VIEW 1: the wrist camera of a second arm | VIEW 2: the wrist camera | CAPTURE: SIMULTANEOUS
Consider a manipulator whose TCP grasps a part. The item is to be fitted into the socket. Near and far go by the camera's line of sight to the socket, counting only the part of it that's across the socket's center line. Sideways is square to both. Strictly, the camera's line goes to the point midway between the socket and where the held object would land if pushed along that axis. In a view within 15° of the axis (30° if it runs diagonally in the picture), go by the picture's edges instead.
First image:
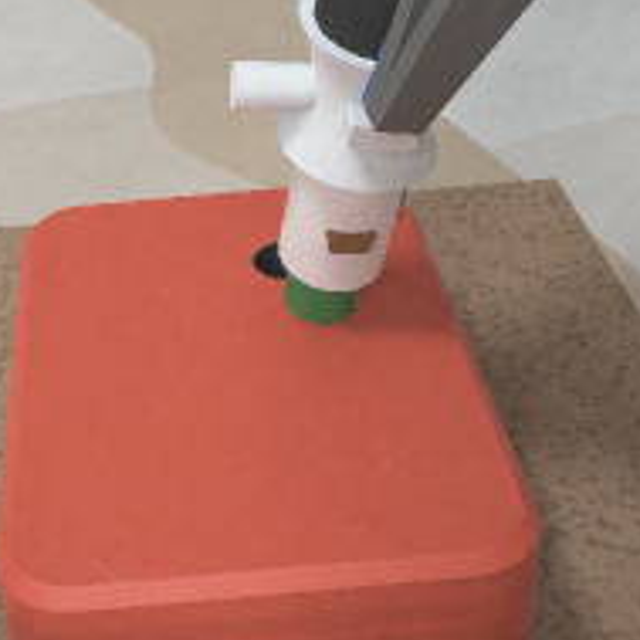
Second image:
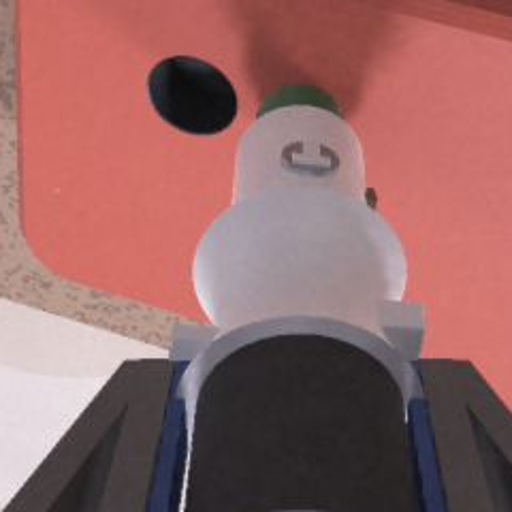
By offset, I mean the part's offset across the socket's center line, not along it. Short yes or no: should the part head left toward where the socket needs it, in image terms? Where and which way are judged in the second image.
Yes
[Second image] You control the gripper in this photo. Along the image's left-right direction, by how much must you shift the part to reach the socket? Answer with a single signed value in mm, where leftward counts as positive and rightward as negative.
+11.4 mm
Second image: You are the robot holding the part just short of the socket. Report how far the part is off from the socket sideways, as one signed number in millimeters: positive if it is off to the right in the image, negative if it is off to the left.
+11.4 mm
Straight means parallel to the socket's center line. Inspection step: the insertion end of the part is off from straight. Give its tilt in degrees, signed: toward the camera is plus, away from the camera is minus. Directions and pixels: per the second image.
-12°
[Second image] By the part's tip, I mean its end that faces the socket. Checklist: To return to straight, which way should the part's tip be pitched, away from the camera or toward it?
The tip should be pitched 12° toward the camera.
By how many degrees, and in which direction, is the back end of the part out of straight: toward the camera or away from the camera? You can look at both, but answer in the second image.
12°, toward the camera
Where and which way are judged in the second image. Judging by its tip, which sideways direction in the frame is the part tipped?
Left
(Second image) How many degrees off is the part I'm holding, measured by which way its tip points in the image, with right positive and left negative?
-11°
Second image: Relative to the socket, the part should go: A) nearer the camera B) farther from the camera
B
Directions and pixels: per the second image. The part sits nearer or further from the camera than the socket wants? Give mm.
Nearer, 5.2 mm.
